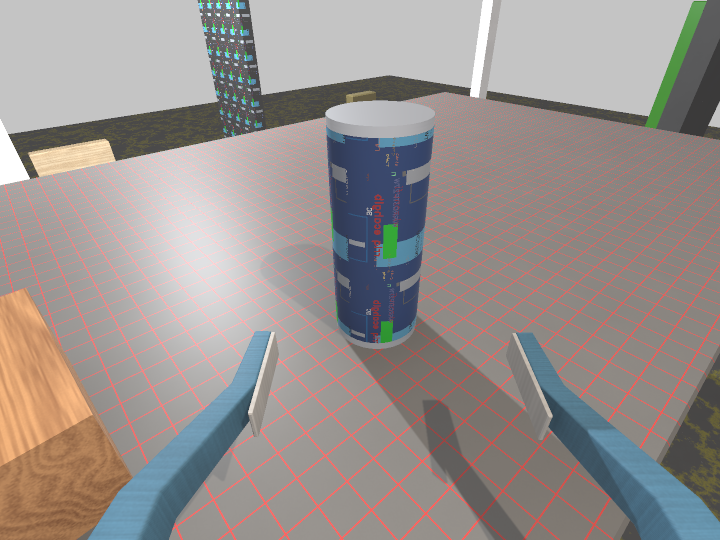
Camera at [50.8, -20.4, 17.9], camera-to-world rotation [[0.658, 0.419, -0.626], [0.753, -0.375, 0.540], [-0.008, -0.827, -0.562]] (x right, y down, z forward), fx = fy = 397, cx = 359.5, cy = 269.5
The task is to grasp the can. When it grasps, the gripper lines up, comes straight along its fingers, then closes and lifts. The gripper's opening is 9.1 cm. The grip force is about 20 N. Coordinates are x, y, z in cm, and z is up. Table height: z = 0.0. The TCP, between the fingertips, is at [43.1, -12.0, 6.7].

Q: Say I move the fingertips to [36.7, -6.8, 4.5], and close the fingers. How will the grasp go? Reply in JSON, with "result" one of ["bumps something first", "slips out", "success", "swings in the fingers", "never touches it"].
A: {"result": "success"}

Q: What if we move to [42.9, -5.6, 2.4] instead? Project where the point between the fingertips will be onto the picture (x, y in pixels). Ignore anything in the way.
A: [470, 341]

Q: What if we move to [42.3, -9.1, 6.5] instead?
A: [424, 306]

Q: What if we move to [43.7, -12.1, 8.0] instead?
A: [405, 327]

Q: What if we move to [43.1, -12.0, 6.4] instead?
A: [392, 348]

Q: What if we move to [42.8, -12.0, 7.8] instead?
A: [387, 319]

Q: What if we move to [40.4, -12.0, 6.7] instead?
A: [348, 310]

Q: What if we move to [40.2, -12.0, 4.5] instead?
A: [347, 344]

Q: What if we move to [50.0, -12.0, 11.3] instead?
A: [621, 360]
